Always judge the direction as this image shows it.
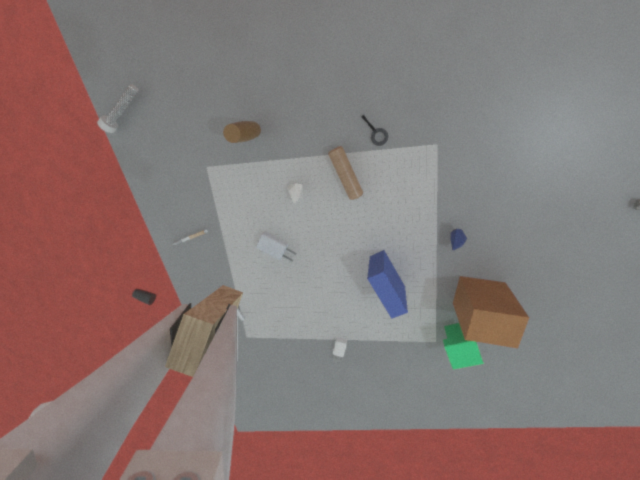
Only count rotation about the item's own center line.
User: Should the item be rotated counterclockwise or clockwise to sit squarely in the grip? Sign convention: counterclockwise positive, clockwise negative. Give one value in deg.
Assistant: 18.9
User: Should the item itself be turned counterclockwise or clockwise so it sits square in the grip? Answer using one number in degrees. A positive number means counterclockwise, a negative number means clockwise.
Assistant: 18.9
